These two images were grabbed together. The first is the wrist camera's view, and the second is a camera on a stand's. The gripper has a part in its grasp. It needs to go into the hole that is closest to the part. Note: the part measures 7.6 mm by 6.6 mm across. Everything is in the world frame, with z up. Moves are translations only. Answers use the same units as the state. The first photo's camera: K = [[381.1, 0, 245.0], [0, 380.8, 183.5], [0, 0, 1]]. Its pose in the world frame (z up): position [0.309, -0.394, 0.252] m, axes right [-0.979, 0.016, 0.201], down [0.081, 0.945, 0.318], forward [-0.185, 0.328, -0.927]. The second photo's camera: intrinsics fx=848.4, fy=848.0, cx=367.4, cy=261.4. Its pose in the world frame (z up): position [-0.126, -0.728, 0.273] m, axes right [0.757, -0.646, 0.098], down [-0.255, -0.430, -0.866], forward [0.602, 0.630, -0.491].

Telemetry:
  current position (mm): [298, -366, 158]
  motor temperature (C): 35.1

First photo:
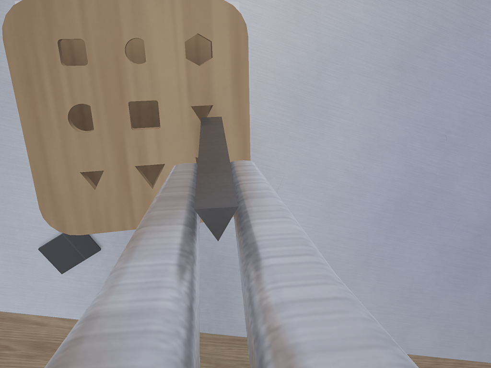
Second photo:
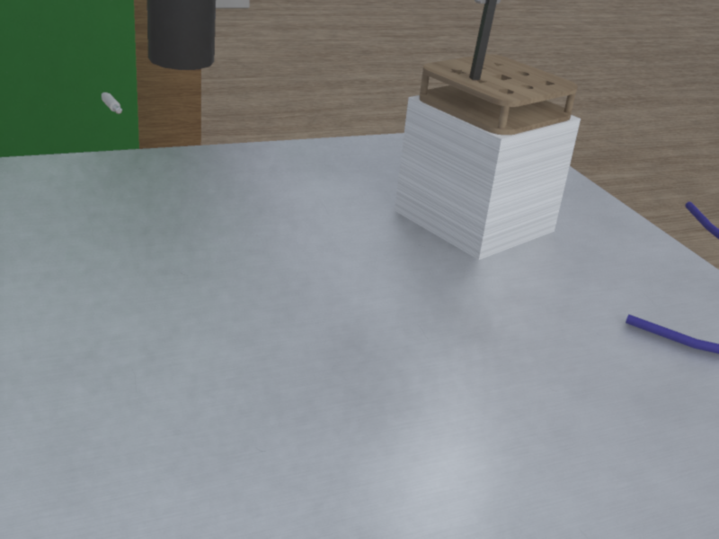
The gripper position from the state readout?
[298, -366, 158]

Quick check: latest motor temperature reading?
35.1 C

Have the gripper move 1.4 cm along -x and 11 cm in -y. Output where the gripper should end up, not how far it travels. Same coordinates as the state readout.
[284, -476, 158]
